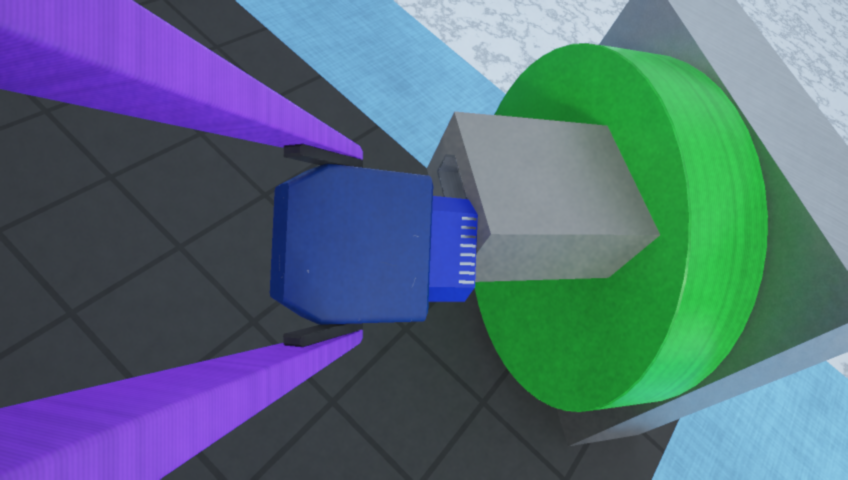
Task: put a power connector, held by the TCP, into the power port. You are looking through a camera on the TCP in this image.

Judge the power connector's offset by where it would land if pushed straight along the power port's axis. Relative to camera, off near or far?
Near

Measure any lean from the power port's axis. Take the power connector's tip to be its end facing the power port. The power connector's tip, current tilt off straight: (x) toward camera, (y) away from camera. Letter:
y

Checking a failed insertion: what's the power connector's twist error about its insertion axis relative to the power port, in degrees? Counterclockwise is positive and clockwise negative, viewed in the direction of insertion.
-32°

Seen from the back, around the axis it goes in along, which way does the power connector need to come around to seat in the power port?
Counterclockwise

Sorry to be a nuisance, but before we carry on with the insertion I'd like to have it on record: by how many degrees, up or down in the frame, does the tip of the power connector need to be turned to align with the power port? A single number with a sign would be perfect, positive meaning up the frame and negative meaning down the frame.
+3°

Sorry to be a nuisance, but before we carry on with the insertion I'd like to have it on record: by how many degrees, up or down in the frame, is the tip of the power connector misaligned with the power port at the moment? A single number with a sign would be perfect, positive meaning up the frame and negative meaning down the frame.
-3°

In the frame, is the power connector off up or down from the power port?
down

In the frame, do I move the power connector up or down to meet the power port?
up

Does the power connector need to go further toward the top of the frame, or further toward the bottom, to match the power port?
Further toward the top
